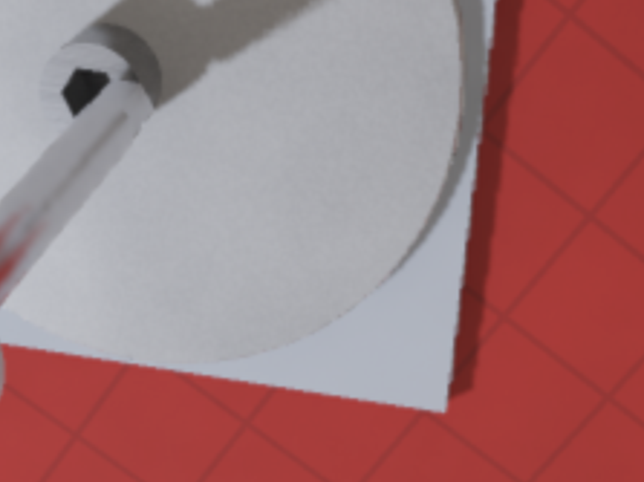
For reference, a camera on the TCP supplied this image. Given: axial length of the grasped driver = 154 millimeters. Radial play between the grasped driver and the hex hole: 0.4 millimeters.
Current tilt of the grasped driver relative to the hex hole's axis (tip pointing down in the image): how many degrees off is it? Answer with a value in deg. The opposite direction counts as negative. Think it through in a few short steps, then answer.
Tip at (128, 104)
30 mm back along its center line: (57, 185)
If it were straight, that would be at (66, 168)
The difference has a component of 17.4 px down in the image
At about 7.32 px/mm, that's 17.4 / 7.32 = 2.4 mm
Its tail end leans asin(2.4 / 30) = 5° that way, so its tip points up in the image
Answer: -5
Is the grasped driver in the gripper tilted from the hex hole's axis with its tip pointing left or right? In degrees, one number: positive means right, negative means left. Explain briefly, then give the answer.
Tip at (128, 104)
30 mm back along its center line: (57, 185)
If it were straight, that would be at (66, 168)
The difference has a component of 10.9 px left
At about 7.21 px/mm, that's 10.9 / 7.21 = 1.5 mm
Its tail end leans asin(1.5 / 30) = 3° that way, so its tip points right
Answer: +3
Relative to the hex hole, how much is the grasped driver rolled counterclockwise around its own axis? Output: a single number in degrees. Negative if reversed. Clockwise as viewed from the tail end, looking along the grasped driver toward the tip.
-1
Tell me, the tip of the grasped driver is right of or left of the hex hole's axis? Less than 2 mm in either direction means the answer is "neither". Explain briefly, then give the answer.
Tip at (128, 104), hex hole at (90, 97)
Gap along the axis ≈ 1.6 mm
Pushed straight in, it lands at (131, 100)
Its miss has a component of 39.9 px right
Scale that way ≈ 6.56 px/mm
Offset = 39.9 / 6.56 = 6.1 mm
Answer: right
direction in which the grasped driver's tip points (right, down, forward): [0.20, -0.59, 0.78]
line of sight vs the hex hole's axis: 24 degrees
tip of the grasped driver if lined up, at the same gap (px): (87, 100)
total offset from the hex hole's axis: 6.1 mm
